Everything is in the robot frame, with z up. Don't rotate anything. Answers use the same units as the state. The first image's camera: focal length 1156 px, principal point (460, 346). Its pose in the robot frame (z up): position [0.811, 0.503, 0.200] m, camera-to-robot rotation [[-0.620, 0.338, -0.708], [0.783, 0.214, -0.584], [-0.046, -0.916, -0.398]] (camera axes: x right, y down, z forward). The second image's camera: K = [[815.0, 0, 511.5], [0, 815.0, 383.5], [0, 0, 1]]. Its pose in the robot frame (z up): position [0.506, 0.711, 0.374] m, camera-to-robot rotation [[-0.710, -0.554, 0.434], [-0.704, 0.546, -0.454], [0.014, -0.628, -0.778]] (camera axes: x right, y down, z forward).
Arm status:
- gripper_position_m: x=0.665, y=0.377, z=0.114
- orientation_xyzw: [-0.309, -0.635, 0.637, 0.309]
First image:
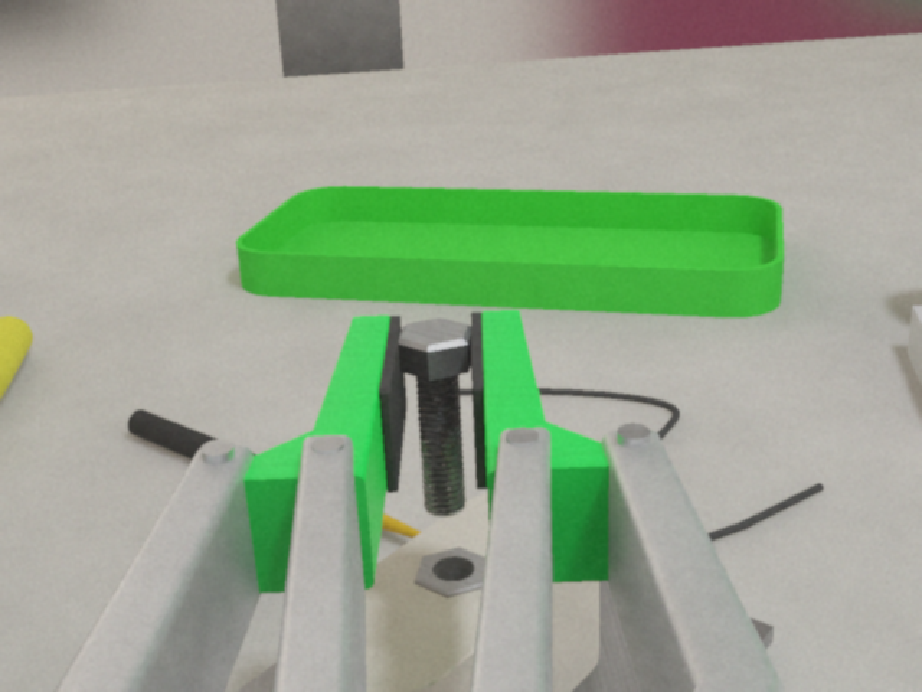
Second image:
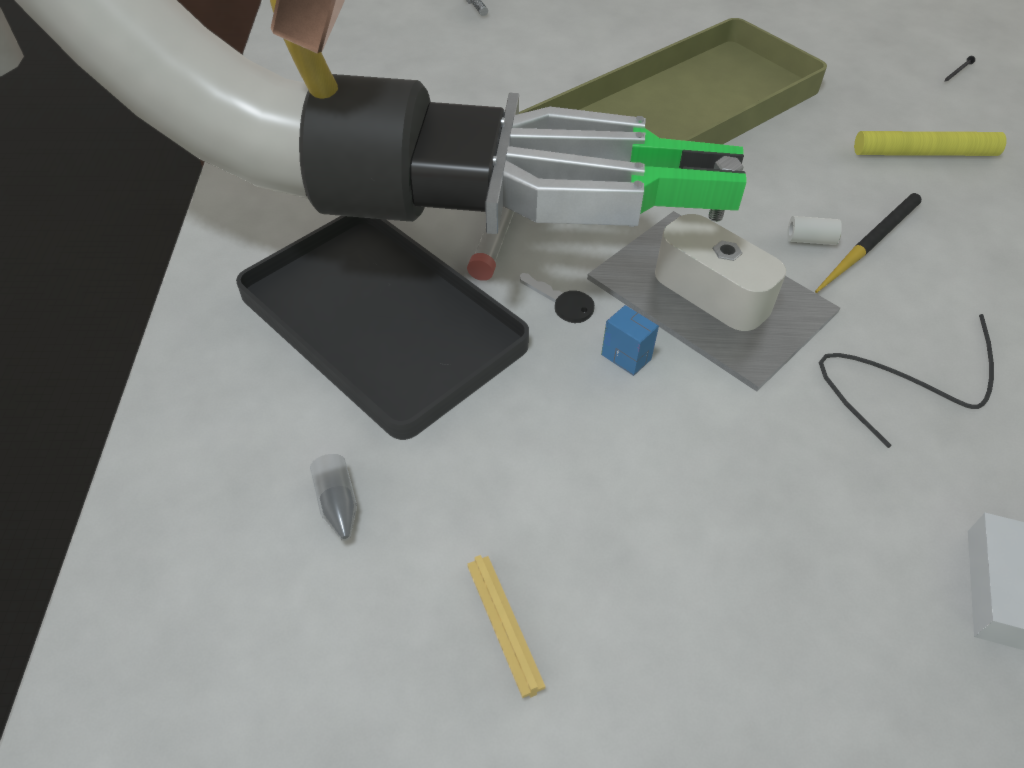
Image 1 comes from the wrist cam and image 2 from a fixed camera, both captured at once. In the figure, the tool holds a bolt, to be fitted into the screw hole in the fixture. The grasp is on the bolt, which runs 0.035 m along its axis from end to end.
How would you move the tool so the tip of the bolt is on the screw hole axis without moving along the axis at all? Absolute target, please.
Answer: x=0.656, y=0.370, z=0.114
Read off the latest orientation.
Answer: [-0.309, -0.635, 0.637, 0.309]
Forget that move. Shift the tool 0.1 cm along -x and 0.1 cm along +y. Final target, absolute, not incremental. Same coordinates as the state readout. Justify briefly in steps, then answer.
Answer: Now at x=0.665, y=0.377, z=0.114
Move by x=-0.001, y=0.001, z=0.000
x: 0.665 - 0.001 = 0.664
y: 0.377 + 0.001 = 0.378
z: 0.114 + 0.000 = 0.114
Answer: x=0.664, y=0.378, z=0.114
